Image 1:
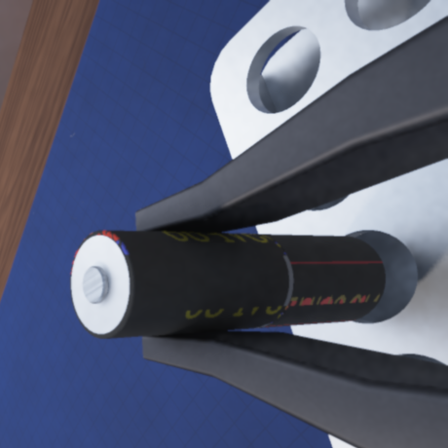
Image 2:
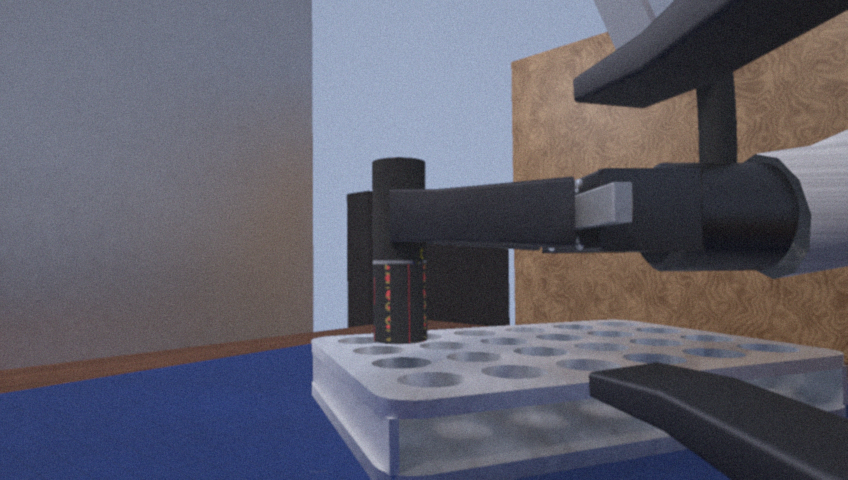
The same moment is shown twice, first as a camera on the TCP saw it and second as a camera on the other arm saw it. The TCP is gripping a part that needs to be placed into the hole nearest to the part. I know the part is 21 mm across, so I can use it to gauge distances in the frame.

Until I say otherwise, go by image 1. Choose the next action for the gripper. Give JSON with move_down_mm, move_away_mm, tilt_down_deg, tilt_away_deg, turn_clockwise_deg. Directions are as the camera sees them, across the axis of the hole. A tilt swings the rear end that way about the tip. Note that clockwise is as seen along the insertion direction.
{"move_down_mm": -0.4, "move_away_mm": -0.3, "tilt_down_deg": 0, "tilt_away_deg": 0, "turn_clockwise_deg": 0}
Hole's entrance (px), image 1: (363, 276)
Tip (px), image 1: (339, 279)
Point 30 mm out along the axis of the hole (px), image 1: (278, 279)
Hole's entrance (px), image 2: (401, 362)
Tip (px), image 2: (400, 340)
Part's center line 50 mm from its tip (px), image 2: (399, 212)
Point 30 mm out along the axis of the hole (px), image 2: (400, 285)
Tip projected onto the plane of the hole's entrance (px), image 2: (400, 362)
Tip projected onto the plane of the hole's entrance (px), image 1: (362, 278)
